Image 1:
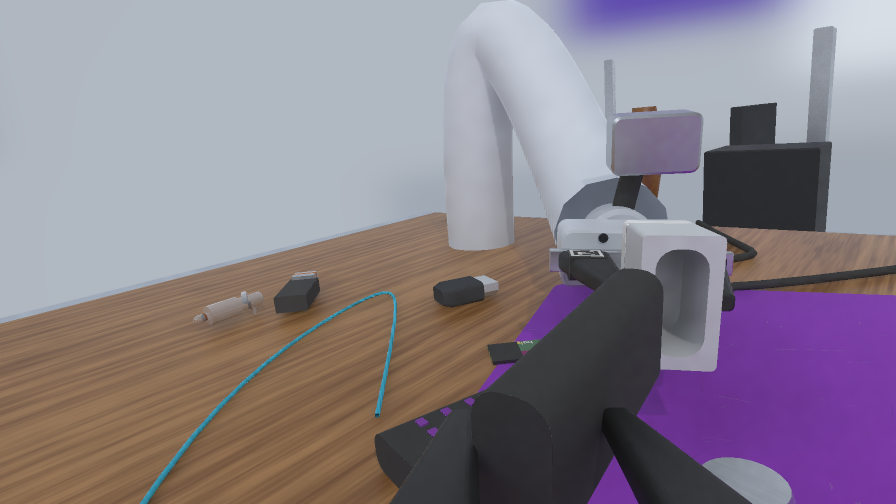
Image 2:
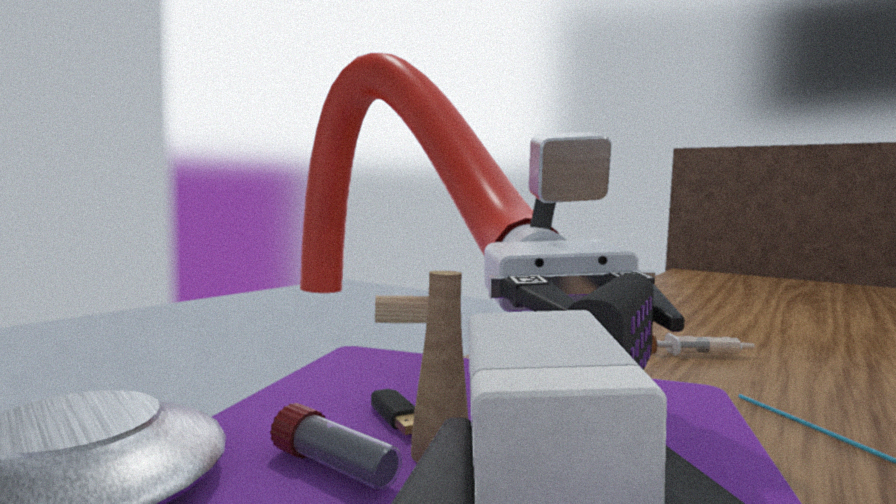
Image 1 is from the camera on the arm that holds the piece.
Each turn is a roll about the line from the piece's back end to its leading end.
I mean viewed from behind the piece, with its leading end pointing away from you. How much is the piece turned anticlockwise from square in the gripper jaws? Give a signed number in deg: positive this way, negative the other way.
2

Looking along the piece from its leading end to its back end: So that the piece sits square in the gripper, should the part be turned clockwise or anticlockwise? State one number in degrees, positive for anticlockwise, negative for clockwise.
2

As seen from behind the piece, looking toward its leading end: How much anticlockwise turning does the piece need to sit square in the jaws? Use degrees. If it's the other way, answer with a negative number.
-2
